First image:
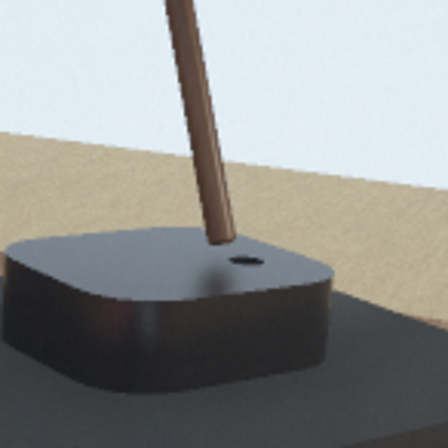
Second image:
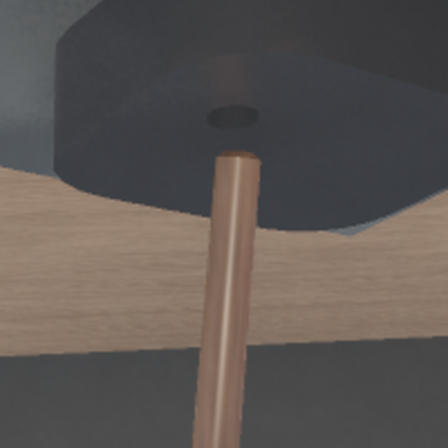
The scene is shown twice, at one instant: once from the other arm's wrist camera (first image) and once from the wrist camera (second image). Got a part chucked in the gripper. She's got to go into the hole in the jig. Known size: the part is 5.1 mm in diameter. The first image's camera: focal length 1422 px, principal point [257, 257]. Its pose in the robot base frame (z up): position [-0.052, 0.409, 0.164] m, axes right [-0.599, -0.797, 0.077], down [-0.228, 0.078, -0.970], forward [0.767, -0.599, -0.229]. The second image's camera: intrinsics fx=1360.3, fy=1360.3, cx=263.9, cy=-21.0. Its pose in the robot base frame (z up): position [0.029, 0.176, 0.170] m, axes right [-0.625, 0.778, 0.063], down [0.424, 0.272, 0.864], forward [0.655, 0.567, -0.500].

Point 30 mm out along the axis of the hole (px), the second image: [248, 390]

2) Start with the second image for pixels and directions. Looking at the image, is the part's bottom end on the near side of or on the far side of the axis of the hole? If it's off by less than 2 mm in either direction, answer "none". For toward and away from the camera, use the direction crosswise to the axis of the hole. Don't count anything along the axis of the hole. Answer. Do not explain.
Far side

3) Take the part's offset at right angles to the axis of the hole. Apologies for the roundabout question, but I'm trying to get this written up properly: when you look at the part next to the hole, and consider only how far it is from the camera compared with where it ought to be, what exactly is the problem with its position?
It's too far from the camera
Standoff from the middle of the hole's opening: 2 mm

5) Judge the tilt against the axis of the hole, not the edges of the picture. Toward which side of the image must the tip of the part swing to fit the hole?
Left

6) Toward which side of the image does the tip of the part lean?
Right
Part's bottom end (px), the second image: [238, 152]
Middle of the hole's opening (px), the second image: [233, 117]

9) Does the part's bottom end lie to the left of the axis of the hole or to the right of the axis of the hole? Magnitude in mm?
0 mm
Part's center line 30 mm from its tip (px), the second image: [217, 429]
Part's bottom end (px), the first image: [222, 244]
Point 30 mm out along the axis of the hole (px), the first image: [259, 87]
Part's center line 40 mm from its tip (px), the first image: [181, 15]
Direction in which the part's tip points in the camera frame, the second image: [0.07, -0.97, 0.22]
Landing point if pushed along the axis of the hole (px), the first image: [221, 258]
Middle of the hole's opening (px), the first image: [246, 260]
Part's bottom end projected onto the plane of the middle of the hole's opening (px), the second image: [237, 132]

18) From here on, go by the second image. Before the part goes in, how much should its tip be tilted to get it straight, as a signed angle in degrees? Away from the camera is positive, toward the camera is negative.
+17°

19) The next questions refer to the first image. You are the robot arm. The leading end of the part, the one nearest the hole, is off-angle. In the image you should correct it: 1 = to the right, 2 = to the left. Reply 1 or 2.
2

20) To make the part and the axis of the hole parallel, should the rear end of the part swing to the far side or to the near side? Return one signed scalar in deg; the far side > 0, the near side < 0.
-12

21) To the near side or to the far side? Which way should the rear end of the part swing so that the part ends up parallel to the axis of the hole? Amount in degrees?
Near side, 12 degrees
